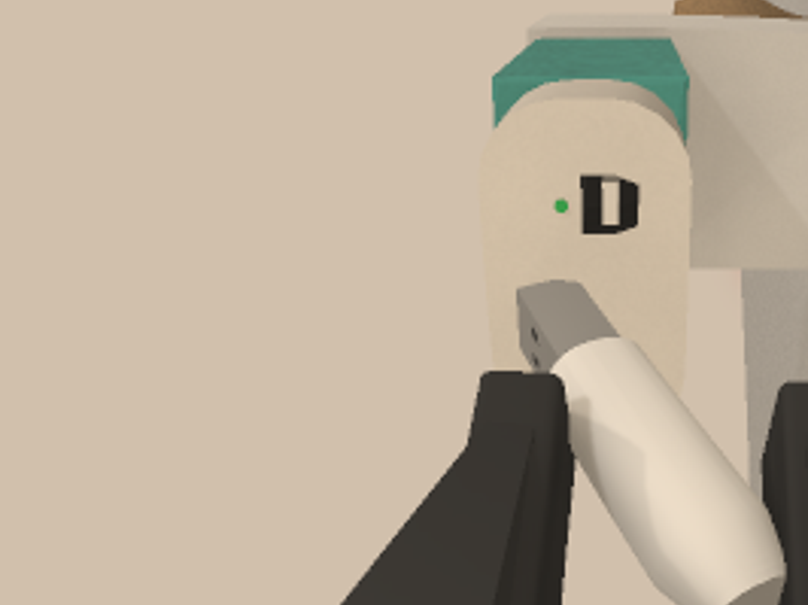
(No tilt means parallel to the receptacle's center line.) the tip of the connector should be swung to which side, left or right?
right
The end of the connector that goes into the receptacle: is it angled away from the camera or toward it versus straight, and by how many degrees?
Toward the camera, 7°
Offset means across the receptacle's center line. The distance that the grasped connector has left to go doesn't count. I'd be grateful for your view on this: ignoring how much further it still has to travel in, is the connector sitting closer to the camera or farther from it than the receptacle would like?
farther
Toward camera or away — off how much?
3.9 mm away from the camera.
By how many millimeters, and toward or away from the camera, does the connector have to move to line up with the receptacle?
3.9 mm toward the camera.
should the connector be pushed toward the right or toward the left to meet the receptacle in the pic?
toward the right
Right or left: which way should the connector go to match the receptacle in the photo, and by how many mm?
Right, 5.5 mm
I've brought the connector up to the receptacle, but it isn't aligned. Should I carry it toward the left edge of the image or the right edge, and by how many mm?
The right edge, 5.5 mm
